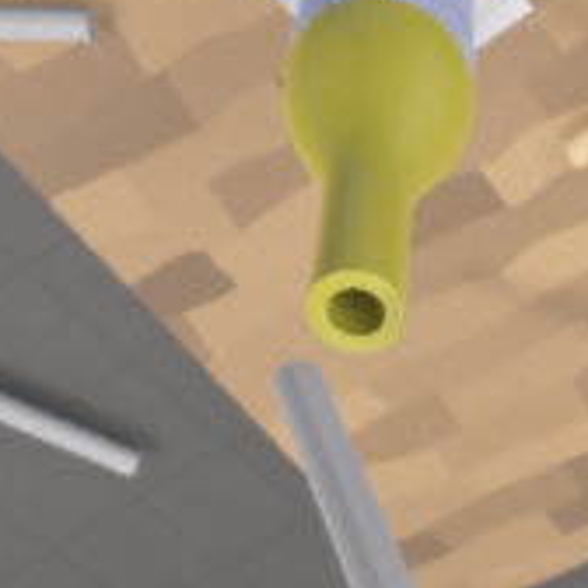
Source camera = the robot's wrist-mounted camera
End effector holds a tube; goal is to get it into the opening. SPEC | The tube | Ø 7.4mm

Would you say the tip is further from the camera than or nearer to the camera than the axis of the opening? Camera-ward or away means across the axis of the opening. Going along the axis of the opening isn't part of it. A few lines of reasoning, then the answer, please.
Tip at [297, 380], opening at [355, 312]
Gap along the axis ≈ 9.1 mm
Pushed straight in, it lands at [302, 344]
Its miss has a component of 39.5 px further from the camera
Scale that way ≈ 5.43 px/mm
Offset = 39.5 / 5.43 = 7.3 mm
=> Further
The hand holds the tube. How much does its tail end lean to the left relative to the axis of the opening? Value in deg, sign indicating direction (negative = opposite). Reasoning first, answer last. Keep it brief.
Tip at [297, 380]
30 mm back along its center line: [351, 512]
If it were straight, that would be at [275, 521]
The difference has a component of 74.2 px to the right
At about 7.82 px/mm, that's 74.2 / 7.82 = 9.5 mm
Its tail end leans asin(9.5 / 30) = 18° that way, so its tip points to the left
=> -18
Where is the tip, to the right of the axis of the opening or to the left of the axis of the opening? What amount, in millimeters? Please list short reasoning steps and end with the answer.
Tip at [297, 380], opening at [355, 312]
Gap along the axis ≈ 9.1 mm
Pushed straight in, it lands at [302, 344]
Its miss has a component of 48.5 px to the left
Scale that way ≈ 6.83 px/mm
Offset = 48.5 / 6.83 = 7.1 mm
=> Left, 7.1 mm
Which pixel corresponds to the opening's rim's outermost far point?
[352, 336]
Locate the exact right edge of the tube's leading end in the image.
[321, 380]
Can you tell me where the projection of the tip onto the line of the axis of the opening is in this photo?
[352, 348]
